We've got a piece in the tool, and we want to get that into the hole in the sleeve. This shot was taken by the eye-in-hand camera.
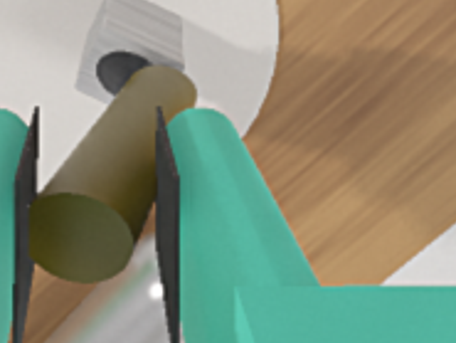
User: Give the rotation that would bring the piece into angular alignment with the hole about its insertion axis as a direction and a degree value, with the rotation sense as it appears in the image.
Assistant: clockwise 24 deg

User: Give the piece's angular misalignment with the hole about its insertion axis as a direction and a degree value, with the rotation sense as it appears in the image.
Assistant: anticlockwise 24 deg

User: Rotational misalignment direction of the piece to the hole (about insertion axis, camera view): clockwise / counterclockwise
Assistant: counterclockwise

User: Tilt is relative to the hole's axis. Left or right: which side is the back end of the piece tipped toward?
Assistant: Left

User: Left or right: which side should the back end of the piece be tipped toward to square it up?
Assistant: Right

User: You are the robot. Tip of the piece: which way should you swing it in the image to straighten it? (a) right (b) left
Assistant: b

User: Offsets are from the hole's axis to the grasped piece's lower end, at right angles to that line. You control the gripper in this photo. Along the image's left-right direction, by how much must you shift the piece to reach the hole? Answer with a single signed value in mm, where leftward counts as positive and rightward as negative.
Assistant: +7.1 mm

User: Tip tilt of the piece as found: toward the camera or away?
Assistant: As found, the tip is tilted 10° away from the camera.

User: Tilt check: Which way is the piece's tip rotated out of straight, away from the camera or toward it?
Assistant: The tip is rotated 10° away from the camera.
